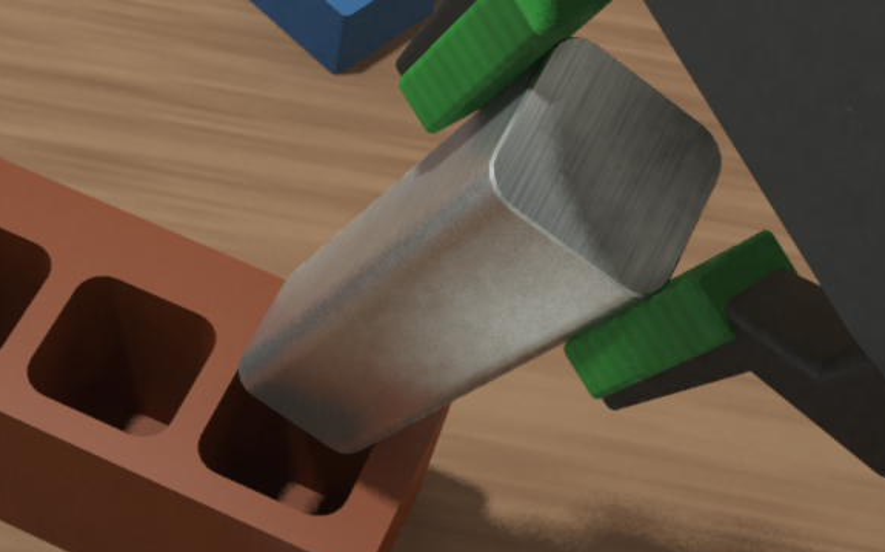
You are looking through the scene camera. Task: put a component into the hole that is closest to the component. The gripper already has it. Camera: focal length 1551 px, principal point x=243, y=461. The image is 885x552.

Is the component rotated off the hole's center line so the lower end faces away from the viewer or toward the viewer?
away
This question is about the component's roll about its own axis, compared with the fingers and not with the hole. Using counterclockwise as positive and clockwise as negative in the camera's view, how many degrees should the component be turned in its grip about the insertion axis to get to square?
-26.2°
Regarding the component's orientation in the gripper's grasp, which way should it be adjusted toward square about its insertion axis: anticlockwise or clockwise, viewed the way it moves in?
Clockwise
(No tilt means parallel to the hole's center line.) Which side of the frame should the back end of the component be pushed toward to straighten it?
Left
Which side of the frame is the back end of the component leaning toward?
Right
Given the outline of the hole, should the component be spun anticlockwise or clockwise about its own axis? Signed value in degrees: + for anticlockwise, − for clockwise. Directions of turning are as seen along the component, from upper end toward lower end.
+1.3
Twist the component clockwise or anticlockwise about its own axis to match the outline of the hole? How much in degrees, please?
1.3 deg anticlockwise
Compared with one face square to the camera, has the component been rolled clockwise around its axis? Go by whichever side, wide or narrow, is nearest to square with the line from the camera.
no
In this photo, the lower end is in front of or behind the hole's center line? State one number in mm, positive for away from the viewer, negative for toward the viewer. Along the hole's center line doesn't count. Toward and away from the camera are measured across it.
+9.7
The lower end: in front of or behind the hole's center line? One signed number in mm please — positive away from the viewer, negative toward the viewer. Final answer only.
+9.7
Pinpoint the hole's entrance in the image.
x=293, y=429
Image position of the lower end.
x=326, y=360
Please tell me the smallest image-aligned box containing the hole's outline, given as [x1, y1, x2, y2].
[186, 338, 397, 527]
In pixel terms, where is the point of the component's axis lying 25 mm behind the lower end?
x=389, y=317
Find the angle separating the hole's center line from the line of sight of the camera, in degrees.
29.4
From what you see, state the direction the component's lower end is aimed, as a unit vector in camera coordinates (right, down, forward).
[-0.33, 0.21, 0.92]
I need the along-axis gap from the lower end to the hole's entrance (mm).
8.3
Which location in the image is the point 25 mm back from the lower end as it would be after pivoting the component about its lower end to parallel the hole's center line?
x=344, y=276
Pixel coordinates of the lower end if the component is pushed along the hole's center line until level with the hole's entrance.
x=321, y=385
